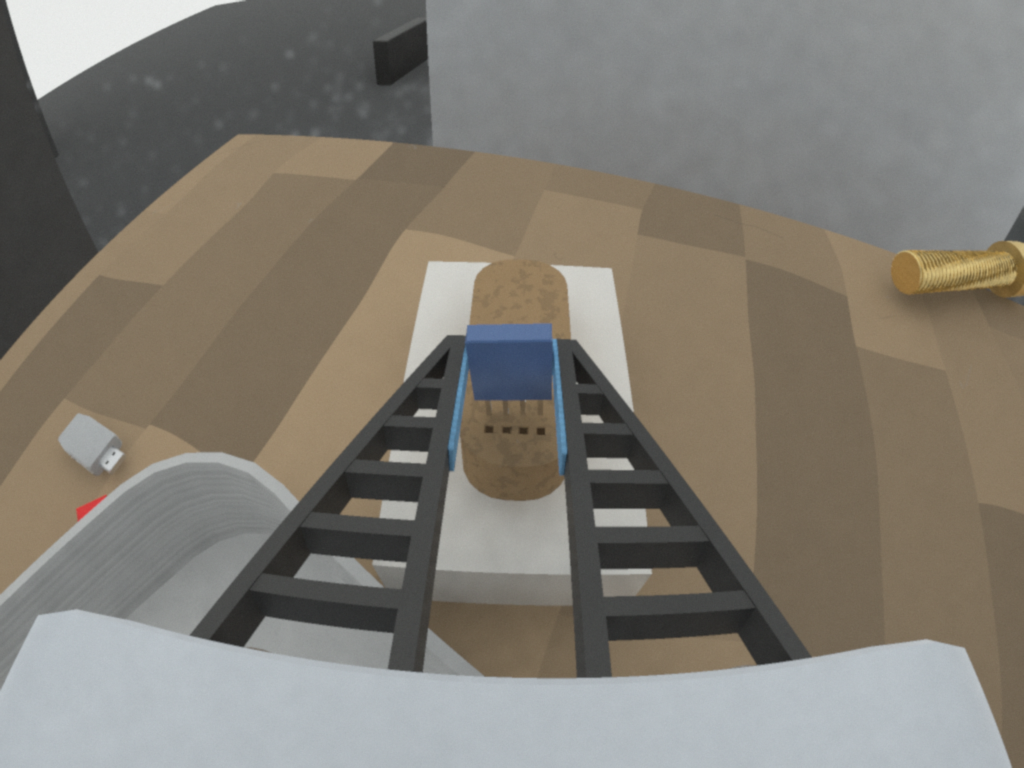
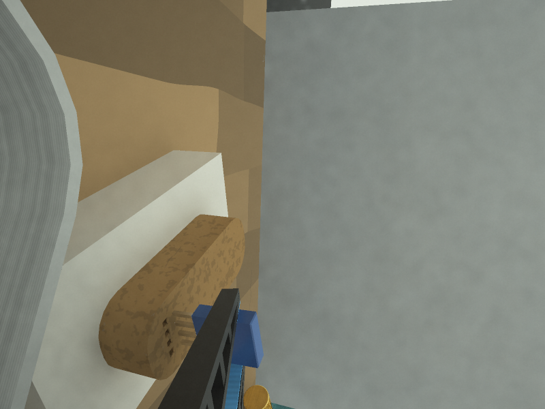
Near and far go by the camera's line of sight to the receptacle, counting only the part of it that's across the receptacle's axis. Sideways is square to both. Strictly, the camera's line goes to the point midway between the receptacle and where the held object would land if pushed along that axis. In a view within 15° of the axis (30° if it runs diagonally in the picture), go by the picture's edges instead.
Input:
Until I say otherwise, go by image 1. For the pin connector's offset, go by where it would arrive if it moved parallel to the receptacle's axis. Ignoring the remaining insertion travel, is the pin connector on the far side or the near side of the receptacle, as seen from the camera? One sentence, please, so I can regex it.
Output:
It is on the far side.

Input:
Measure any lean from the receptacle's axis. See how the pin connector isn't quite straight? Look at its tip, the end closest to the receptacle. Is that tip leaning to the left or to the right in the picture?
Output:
Right
